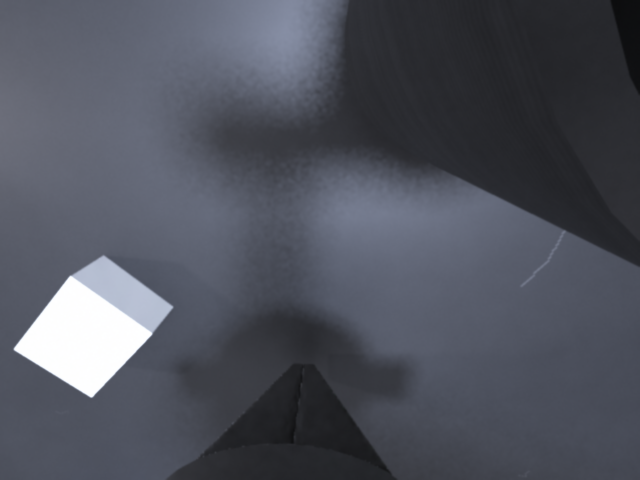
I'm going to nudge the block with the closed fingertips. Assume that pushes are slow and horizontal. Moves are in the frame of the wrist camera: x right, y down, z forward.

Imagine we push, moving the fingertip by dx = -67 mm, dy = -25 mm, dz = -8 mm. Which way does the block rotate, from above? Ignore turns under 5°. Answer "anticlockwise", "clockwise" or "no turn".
anticlockwise

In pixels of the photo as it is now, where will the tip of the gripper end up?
[123, 317]

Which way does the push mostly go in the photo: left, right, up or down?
left

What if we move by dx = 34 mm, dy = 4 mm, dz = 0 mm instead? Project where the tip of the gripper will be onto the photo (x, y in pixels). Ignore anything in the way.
[390, 387]

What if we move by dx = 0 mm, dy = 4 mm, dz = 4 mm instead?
[304, 382]
